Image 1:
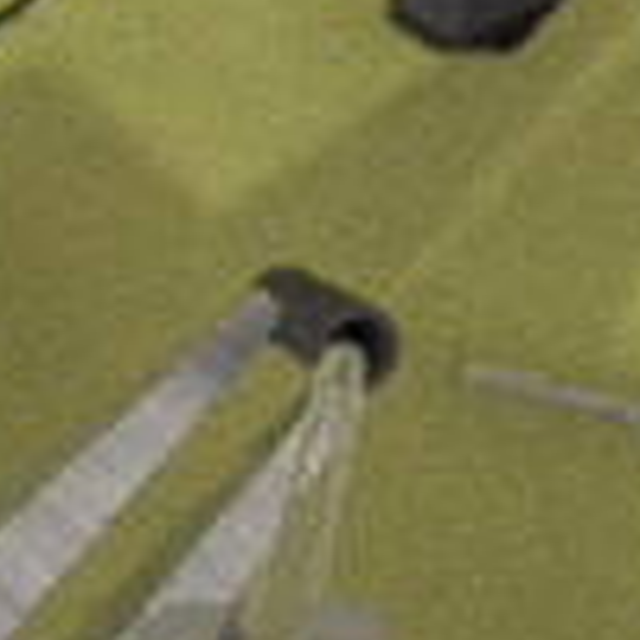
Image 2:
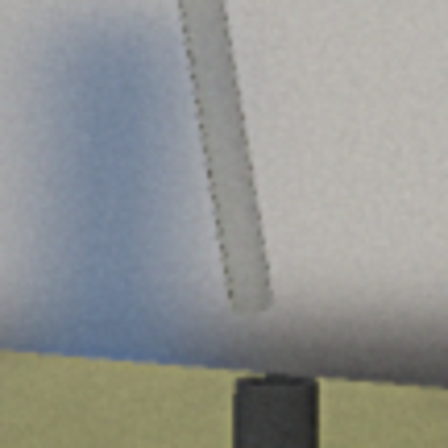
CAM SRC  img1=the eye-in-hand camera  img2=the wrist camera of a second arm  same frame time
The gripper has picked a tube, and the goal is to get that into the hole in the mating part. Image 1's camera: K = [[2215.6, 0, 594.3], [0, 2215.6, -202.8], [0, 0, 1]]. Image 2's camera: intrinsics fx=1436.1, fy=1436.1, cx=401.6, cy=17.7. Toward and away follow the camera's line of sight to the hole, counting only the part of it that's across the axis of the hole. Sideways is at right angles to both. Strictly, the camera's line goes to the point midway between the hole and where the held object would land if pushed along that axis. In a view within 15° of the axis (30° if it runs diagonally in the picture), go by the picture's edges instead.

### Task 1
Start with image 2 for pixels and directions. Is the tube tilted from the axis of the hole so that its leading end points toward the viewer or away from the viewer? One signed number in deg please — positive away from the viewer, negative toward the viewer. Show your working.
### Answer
If it were straight, the tube would be seen about 83° from end-on
It's seen about 69° from end-on
Its tail end leans 83 - 69 = 14° toward the viewer, so its leading end points away from the viewer
Answer: 14
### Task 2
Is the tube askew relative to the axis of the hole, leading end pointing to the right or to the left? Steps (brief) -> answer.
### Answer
Leading end at [252, 305]
30 mm back along its center line: [208, 40]
If it were straight, that would be at [258, 33]
The difference has a component of 48.7 px to the left
At about 9.24 px/mm, that's 48.7 / 9.24 = 5.3 mm
Its tail end leans asin(5.3 / 30) = 10° that way, so its leading end points to the right
Answer: Right
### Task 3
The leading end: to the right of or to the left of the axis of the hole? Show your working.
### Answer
Leading end at [252, 305], hole at [276, 381]
Gap along the axis ≈ 8.7 mm
Pushed straight in, it lands at [251, 385]
Its miss has a component of 25.5 px to the left
Scale that way ≈ 9.08 px/mm
Offset = 25.5 / 9.08 = 2.8 mm
Answer: Left
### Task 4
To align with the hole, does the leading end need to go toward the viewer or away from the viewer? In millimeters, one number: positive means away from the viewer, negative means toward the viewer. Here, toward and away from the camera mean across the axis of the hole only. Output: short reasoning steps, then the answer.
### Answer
Image 2: leading end at [252, 305], hole at [276, 381]
Image 1: leading end at [343, 366], hole at [359, 348]
Let g be the gap along the axis, d the offset away from image 2's camera, and s the offset to the right in image 2
s ≈ -2.8 mm
In image 2 it looks 8.1 mm out along the axis: 0.99 g + 0.17 d = 8.1
In image 1 it looks 2.4 mm across the axis (down is positive): -0.99 d + 0.11 s = 2.4
Solving: g = 8.7 mm, d = -2.7 mm
Answer: 2.7
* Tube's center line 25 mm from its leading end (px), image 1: [326, 433]
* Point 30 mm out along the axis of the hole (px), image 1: [434, 392]
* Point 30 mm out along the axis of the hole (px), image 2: [282, 111]
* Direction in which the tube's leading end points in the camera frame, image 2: [0.14, 0.97, 0.19]
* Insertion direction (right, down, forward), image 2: [-0.01, 1.00, -0.08]
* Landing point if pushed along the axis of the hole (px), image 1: [324, 354]
